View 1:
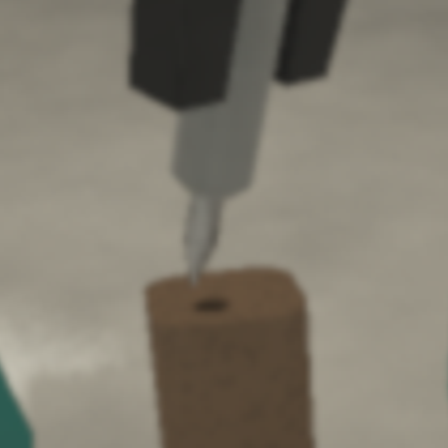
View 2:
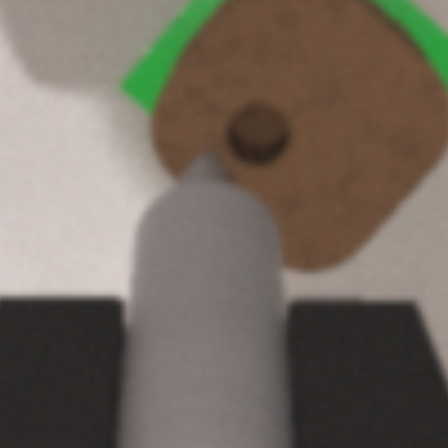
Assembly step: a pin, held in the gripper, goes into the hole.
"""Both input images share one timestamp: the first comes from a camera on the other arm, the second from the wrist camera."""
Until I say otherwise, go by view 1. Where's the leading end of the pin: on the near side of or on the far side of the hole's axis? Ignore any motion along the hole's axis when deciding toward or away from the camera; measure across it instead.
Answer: near side

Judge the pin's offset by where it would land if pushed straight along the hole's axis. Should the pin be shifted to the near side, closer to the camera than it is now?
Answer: No

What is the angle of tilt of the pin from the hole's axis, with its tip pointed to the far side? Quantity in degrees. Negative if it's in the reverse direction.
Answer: 10

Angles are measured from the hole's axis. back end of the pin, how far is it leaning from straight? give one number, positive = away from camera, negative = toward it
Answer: -10°

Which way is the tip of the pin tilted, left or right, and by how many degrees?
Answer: Left, 13 degrees

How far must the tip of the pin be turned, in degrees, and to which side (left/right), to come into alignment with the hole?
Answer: 13 degrees, right

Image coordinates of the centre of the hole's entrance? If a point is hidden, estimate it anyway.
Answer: (212, 304)

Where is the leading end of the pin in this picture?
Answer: (192, 285)

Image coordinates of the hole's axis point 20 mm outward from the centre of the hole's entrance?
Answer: (201, 176)

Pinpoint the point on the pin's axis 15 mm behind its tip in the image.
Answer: (208, 194)

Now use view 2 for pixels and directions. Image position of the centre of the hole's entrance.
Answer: (258, 136)

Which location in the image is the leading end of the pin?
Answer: (208, 150)

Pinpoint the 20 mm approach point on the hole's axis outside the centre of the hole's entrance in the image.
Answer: (254, 175)

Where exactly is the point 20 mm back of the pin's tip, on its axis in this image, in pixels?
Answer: (207, 258)

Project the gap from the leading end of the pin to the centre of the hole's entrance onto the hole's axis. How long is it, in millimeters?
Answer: 5 mm

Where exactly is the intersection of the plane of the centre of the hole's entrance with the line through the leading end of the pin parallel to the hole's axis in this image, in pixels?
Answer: (210, 142)

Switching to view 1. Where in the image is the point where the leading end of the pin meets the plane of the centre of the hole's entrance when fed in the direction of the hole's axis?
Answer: (195, 314)
